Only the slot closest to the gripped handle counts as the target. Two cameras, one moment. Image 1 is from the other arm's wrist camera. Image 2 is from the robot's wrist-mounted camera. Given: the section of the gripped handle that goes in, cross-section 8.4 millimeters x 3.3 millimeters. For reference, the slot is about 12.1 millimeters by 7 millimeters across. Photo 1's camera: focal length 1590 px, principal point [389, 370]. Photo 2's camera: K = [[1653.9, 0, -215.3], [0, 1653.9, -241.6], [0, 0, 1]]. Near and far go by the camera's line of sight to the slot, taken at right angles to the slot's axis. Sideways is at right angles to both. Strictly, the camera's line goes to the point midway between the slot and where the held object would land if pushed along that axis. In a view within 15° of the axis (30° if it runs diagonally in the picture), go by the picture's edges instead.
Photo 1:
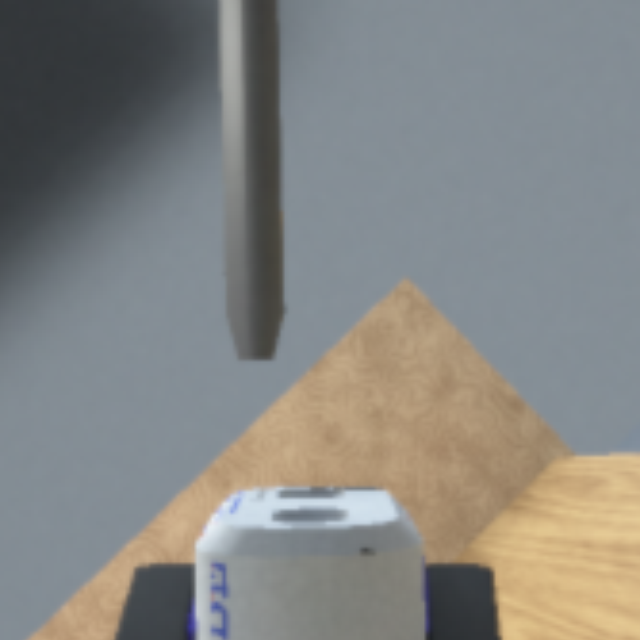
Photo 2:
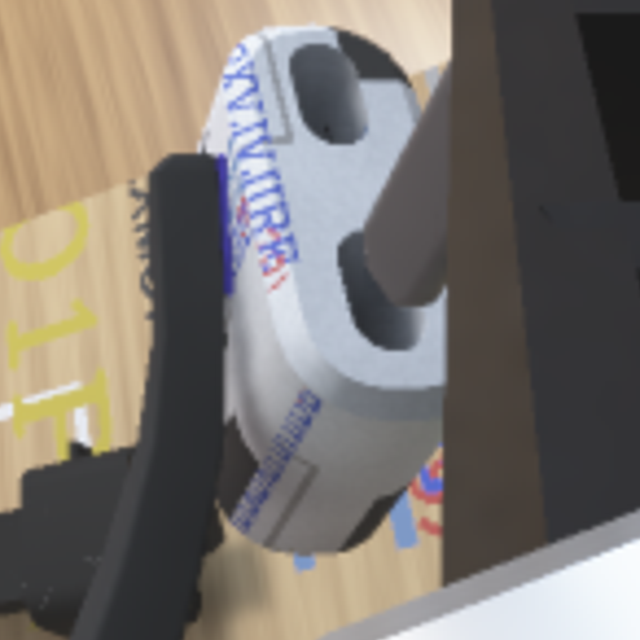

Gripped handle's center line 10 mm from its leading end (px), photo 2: [420, 226]
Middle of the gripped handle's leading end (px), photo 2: [388, 281]
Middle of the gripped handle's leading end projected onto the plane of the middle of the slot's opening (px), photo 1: [259, 523]
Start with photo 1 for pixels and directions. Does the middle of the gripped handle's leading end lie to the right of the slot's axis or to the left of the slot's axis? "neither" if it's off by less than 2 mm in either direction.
Left
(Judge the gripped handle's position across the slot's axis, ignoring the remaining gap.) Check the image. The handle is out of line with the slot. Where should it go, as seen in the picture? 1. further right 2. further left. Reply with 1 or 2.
1
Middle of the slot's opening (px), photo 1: [310, 515]
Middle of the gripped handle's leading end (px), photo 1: [255, 360]
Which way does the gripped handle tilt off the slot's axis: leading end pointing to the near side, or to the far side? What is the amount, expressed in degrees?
0°
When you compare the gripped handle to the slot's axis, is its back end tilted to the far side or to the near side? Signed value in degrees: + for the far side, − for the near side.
0
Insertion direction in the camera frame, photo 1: [0.02, 1.00, 0.02]
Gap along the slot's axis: 14 mm
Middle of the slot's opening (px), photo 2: [381, 288]
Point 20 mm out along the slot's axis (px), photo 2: [440, 185]
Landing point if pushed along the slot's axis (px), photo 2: [349, 349]
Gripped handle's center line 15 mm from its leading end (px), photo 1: [252, 185]
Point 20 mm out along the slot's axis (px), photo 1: [306, 292]
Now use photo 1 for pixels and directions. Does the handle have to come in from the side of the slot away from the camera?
No
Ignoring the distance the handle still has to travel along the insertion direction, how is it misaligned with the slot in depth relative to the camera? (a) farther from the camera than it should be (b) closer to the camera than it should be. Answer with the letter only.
b
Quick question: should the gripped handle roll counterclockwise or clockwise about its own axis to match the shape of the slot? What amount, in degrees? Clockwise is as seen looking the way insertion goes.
22° clockwise
